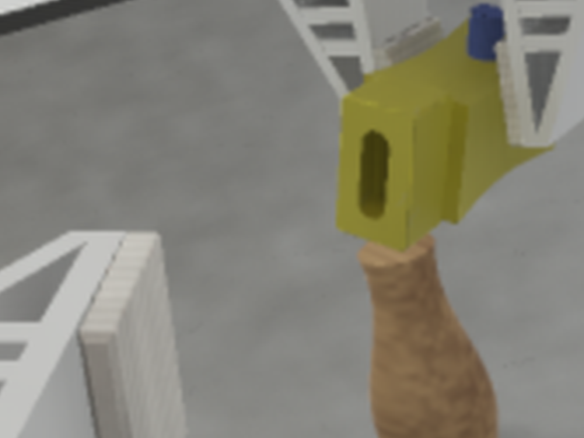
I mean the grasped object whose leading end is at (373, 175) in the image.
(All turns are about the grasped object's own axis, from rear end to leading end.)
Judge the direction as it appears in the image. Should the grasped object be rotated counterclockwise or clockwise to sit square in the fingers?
Counterclockwise

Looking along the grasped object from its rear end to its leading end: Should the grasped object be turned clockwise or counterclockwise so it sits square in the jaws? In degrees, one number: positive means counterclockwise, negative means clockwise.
-16
